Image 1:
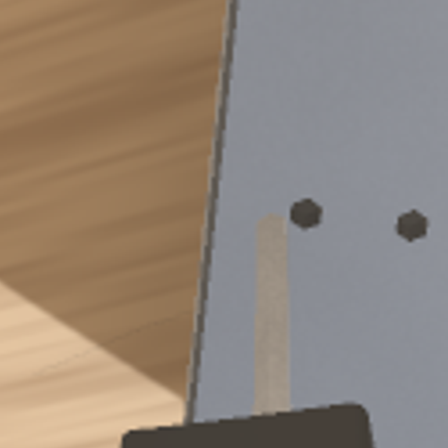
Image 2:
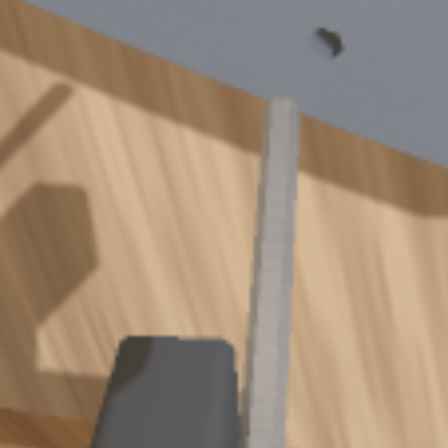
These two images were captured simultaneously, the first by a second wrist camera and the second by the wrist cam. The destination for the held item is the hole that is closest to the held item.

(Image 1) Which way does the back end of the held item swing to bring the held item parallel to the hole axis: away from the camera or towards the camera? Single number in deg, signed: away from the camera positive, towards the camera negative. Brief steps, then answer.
Tip at (272, 224)
20 mm back along its center line: (272, 368)
If it were straight, that would be at (260, 325)
The difference has a component of 45.4 px away from the camera
At about 10.4 px/mm, that's 45.4 / 10.4 = 4.4 mm
Its back end leans asin(4.4 / 20) = 13° that way, so its tip points towards the camera
Answer: -13

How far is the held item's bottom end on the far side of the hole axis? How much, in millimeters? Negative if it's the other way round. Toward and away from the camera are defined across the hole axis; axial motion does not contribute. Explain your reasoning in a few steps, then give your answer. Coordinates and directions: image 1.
Image 1: tip at (272, 224), hole at (306, 214)
Image 2: tip at (282, 108), hole at (325, 43)
Let g be the gap along the axis, d the offset away from image 1's camera, and s the offset to the right in image 1
s ≈ -3.2 mm
In image 1 it looks 1.2 mm out along the axis: 0.4 g + 0.91 d + 0.03 s = 1.2
In image 2 it looks 6.8 mm out along the axis: 0.63 g - 0.05 d - 0.77 s = 6.8
Solving: g = 6.8 mm, d = -1.5 mm
Answer: -1.5

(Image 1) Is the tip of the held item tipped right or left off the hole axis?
Left

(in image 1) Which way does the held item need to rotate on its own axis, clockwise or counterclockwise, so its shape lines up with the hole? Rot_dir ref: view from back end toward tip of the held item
Clockwise
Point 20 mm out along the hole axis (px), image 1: (300, 306)
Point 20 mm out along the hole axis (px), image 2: (265, 188)
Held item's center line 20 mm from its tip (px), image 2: (272, 268)
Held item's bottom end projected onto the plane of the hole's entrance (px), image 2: (301, 63)
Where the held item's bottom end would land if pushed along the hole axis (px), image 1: (276, 197)

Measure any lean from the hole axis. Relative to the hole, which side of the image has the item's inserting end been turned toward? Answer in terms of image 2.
Left
